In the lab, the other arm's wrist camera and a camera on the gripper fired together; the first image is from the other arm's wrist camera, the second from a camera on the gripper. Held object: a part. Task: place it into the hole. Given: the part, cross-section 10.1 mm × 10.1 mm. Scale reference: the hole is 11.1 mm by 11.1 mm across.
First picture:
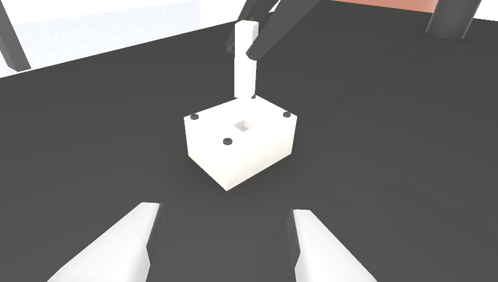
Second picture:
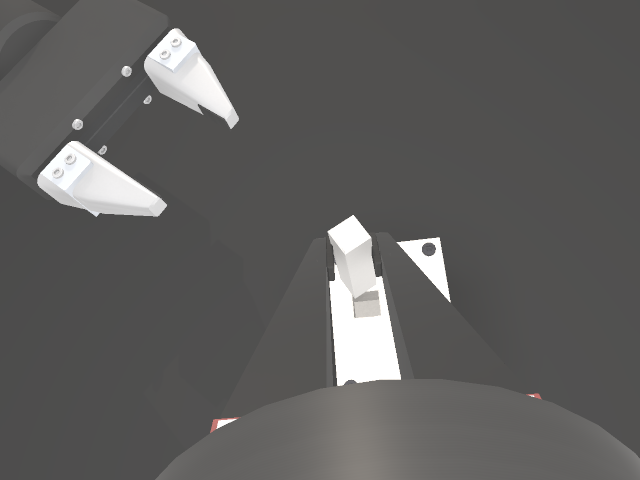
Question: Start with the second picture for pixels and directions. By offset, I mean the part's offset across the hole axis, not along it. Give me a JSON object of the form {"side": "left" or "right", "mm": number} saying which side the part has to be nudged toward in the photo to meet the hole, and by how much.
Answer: {"side": "right", "mm": 1.4}
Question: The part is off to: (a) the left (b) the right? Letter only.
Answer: a
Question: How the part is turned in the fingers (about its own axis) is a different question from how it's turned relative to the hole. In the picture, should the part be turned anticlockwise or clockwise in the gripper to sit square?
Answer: clockwise
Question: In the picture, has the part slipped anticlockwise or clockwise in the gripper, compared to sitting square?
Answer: anticlockwise
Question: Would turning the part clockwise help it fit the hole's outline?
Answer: Yes.
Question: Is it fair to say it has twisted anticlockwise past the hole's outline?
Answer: Yes
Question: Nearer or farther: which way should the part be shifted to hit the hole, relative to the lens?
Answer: Nearer
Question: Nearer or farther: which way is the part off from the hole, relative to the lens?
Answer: Farther
